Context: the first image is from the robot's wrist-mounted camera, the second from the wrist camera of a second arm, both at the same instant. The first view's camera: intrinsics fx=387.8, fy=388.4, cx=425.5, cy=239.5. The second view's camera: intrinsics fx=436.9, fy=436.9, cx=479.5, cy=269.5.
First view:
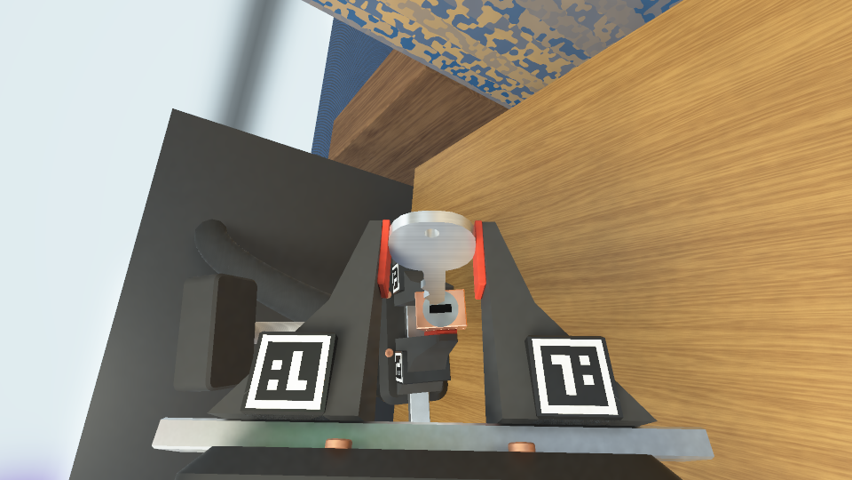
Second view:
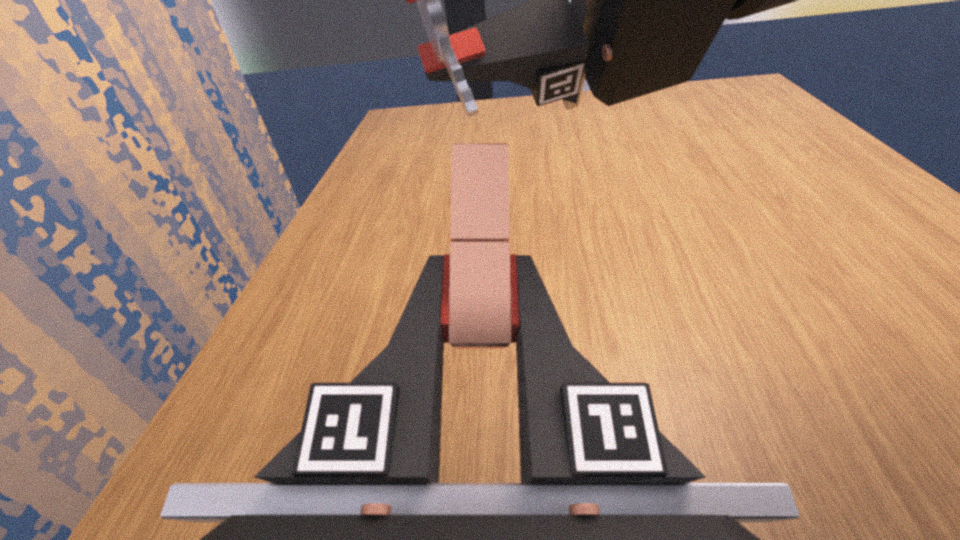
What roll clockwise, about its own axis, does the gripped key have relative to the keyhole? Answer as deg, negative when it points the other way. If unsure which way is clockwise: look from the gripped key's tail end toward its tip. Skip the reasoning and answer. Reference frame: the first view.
3.1

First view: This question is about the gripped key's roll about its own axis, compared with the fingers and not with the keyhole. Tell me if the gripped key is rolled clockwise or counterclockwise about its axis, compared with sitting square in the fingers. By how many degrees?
0.0 degrees

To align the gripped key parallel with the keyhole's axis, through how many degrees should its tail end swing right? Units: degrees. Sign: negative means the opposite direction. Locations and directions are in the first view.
-3.0

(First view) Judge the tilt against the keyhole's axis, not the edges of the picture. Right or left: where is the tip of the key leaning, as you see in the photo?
left

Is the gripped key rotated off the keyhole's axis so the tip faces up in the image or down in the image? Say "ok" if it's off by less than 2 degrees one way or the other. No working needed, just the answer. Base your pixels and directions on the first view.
Down

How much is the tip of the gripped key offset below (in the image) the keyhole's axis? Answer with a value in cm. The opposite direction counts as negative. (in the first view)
-0.16

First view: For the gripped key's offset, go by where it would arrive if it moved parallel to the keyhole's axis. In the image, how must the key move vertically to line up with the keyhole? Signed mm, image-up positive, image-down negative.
-1.6 mm
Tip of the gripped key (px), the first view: (433, 301)
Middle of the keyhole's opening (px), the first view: (440, 308)
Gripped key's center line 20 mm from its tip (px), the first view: (432, 273)
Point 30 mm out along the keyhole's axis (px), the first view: (436, 301)
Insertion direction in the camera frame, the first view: [0.08, 0.25, 0.96]
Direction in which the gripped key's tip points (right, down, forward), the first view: [0.02, 0.58, 0.81]
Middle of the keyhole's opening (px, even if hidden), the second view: (480, 160)
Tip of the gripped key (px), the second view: (473, 113)
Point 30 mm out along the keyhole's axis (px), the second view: (480, 65)
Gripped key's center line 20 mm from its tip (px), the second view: (449, 57)
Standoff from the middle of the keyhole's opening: 1.33 cm
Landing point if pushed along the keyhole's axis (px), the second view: (473, 157)
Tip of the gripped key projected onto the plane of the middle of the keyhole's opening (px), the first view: (435, 304)

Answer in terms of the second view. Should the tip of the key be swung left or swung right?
It should be swung left.

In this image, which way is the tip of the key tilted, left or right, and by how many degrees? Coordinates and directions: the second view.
Right, 20.6 degrees
